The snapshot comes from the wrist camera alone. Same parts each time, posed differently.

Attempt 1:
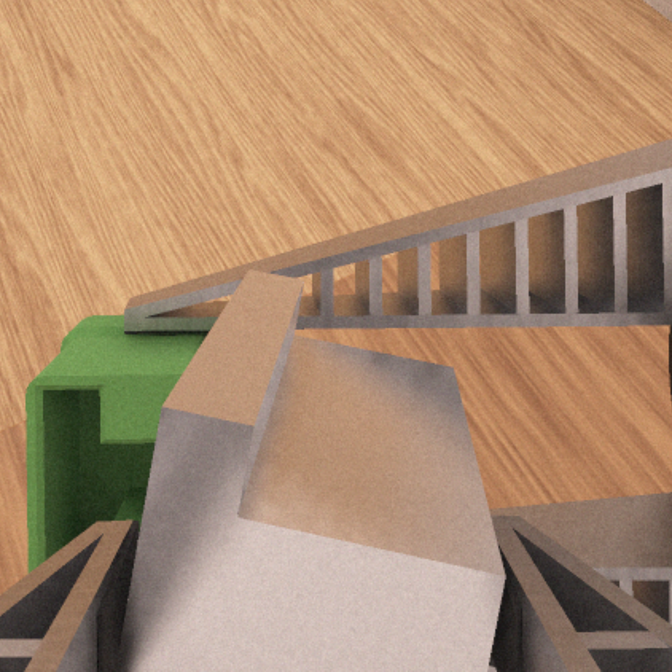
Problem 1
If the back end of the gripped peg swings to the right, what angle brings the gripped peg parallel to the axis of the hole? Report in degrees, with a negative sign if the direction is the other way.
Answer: +4

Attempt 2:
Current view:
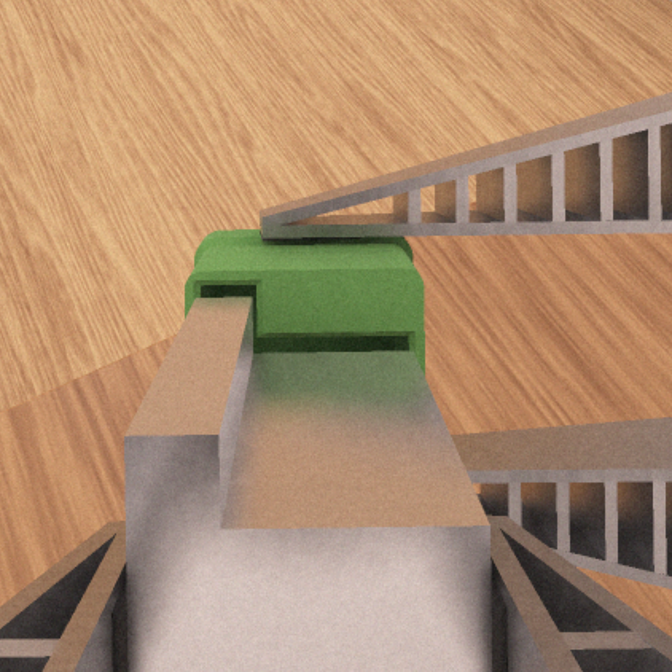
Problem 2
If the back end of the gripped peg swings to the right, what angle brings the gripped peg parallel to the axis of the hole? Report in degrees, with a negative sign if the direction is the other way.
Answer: 0

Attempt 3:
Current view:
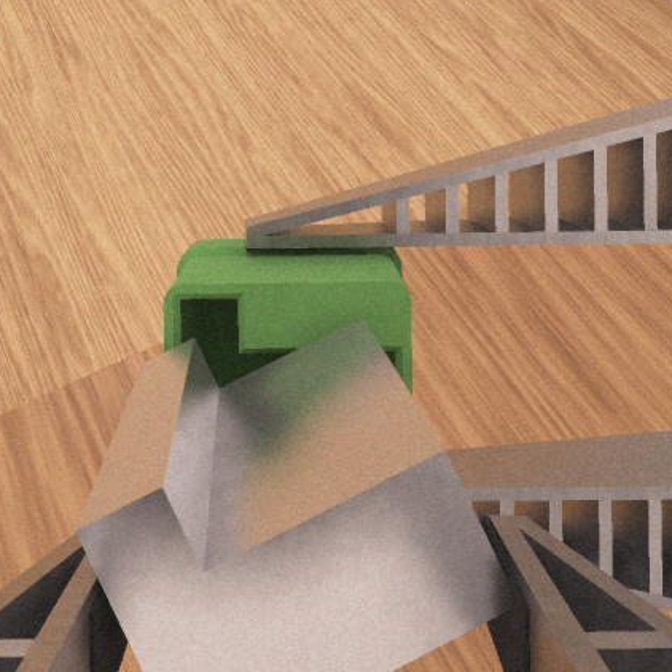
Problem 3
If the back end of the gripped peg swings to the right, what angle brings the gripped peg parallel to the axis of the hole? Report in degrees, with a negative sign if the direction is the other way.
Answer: -4

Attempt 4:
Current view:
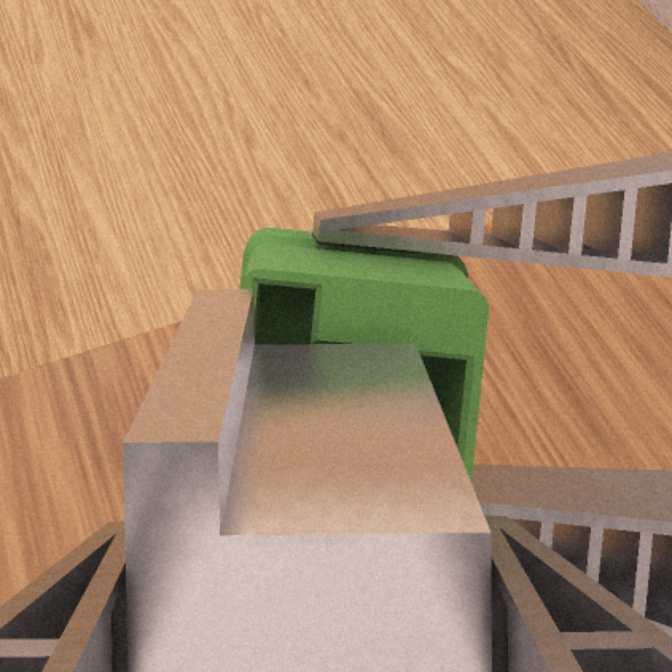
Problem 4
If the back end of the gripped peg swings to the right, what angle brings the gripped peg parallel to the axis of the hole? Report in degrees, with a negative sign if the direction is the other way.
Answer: 0

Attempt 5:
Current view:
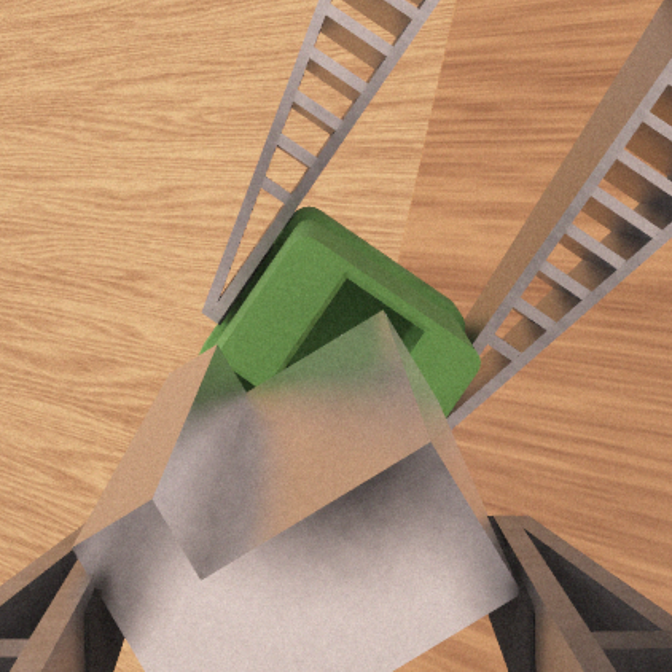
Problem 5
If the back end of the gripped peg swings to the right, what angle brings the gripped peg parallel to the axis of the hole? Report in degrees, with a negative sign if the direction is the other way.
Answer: 0

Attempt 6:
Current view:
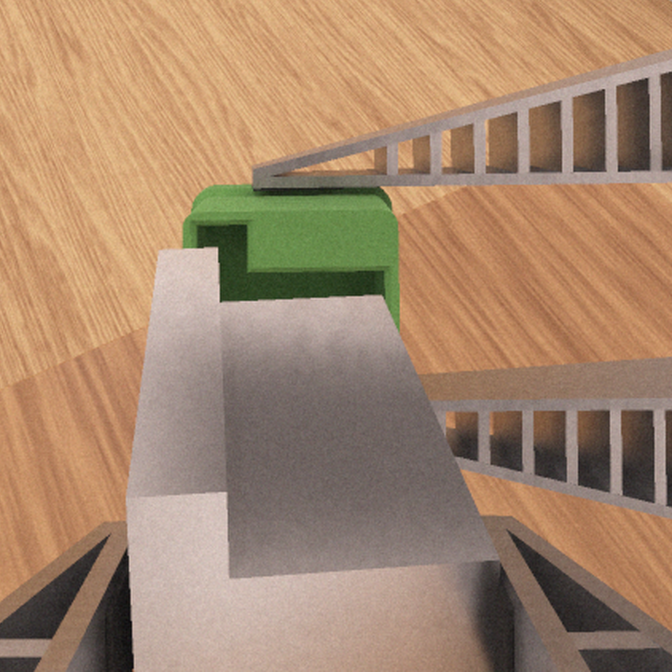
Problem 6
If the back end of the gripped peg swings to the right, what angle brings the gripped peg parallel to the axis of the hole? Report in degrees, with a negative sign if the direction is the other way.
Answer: -6
